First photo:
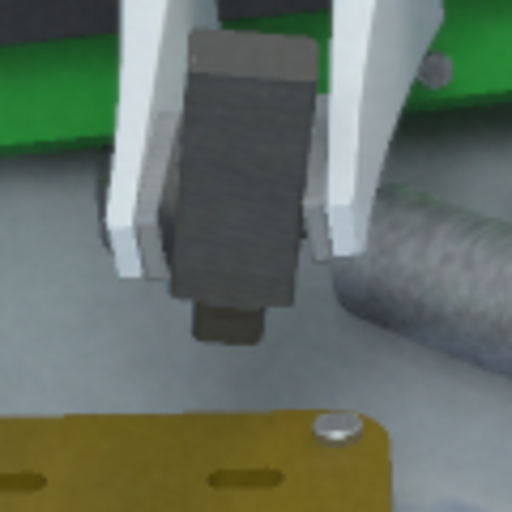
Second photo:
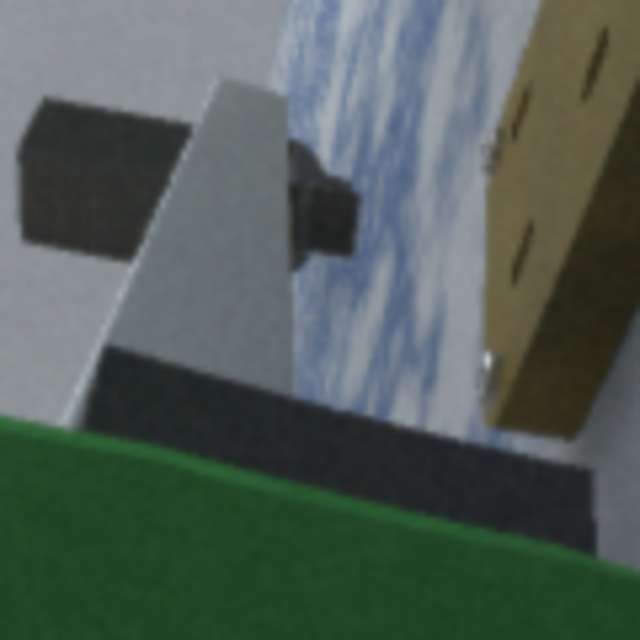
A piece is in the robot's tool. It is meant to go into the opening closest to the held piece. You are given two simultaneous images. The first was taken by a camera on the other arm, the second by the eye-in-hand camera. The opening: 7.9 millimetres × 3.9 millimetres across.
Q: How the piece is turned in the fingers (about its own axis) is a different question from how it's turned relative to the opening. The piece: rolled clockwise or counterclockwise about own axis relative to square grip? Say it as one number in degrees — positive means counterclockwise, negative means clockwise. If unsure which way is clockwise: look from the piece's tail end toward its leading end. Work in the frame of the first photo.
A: 3
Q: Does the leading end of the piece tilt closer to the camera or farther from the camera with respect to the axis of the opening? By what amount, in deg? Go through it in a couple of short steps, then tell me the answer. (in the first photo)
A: If it were straight, the piece would be seen about 62° from end-on
It's seen about 57° from end-on
Its tail end leans 62 - 57 = 5° closer to the camera, so its leading end points farther from the camera
Final answer: Farther, 5°
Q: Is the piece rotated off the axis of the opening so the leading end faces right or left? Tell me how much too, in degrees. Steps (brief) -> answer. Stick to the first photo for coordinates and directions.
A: Leading end at (226, 336)
30 mm back along its center line: (251, 67)
If it were straight, that would be at (203, 55)
The difference has a component of 46.6 px right
At about 10.63 px/mm, that's 46.6 / 10.63 = 4.4 mm
Its tail end leans asin(4.4 / 30) = 8° that way, so its leading end points left
Final answer: Left, 8°
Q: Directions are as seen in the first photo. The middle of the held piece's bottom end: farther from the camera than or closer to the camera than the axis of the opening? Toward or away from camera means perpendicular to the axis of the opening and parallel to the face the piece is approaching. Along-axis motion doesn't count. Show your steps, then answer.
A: The first photo: leading end at (226, 336), opening at (245, 478)
The second photo: leading end at (357, 226), opening at (521, 255)
Let g be the gap along the axis, d the offset away from the first photo's camera, and s the offset to the right in the first photo
s ≈ -0.6 mm
In the first photo it looks 14.3 mm out along the axis: 0.85 g + 0.52 d = 14.3
In the second photo it looks 15.4 mm out along the axis: 0.98 g - 0.15 d + 0.11 s = 15.4
Solving: g = 16.0 mm, d = 1.4 mm
Final answer: Farther
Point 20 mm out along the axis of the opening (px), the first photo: (229, 305)
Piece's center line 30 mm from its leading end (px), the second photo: (47, 172)
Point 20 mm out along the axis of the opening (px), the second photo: (314, 213)
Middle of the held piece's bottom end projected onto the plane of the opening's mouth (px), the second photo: (523, 259)
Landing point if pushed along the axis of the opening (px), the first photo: (239, 472)
